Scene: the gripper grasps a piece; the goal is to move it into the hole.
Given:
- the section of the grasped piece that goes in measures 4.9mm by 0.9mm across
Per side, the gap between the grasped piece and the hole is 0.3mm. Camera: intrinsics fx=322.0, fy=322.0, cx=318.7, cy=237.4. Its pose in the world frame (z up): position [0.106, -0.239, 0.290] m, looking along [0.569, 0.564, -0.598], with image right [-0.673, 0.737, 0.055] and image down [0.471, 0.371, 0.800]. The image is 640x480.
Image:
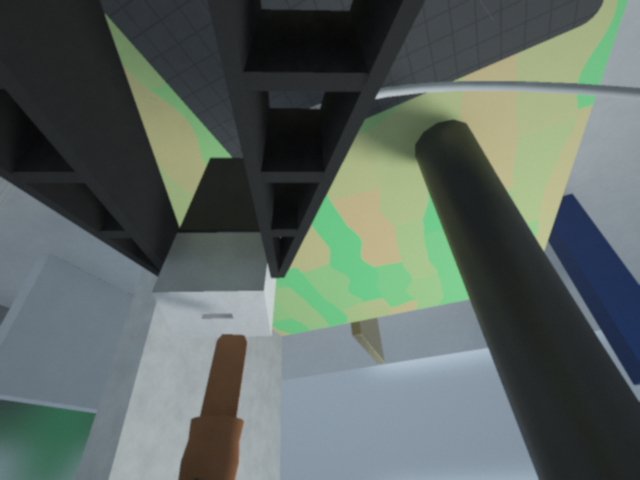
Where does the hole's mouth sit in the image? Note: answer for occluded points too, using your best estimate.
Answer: [216, 316]
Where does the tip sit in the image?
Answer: [233, 335]
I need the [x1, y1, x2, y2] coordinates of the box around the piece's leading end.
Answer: [222, 333, 244, 336]
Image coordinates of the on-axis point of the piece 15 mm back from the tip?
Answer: [214, 437]
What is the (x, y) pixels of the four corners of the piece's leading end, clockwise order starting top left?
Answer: [222, 333], [244, 334], [244, 336], [222, 335]
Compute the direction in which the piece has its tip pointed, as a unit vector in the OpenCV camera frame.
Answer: [-0.03, -0.67, 0.74]
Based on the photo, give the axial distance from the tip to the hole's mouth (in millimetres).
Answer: 3.6 mm
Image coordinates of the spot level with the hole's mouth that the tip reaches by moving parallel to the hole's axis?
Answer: [236, 316]
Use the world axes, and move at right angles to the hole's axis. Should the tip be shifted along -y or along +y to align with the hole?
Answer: -y
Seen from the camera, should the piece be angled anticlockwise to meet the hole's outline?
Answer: Yes
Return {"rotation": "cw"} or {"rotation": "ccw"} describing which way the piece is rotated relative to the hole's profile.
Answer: {"rotation": "cw"}
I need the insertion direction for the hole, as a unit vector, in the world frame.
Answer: [0.12, 0.14, -0.98]
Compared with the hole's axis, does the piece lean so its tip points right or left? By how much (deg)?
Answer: 0 degrees
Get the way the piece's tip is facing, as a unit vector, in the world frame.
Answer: [0.13, 0.15, -0.98]
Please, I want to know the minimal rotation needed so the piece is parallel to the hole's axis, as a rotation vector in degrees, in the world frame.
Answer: [0, 1, 0]
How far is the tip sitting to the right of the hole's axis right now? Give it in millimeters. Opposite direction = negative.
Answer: 3.4
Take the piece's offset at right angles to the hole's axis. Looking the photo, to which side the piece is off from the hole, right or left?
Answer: Right
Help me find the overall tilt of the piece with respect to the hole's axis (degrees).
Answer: 1 degree
